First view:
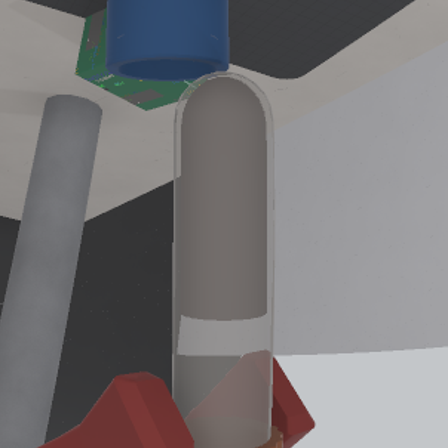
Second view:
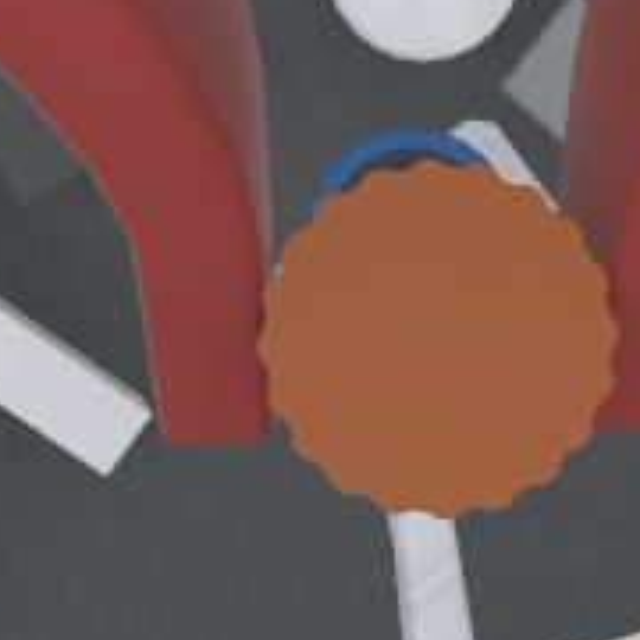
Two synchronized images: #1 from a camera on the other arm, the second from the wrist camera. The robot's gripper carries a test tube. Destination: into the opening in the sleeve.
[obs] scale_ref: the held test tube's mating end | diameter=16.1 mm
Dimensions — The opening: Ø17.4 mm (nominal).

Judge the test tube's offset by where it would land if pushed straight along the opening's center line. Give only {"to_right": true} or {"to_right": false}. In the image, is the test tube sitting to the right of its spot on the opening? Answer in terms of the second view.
{"to_right": false}
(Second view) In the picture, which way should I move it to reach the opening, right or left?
right
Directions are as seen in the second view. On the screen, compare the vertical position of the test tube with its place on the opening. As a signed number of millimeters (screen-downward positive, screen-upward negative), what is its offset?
+11.7 mm
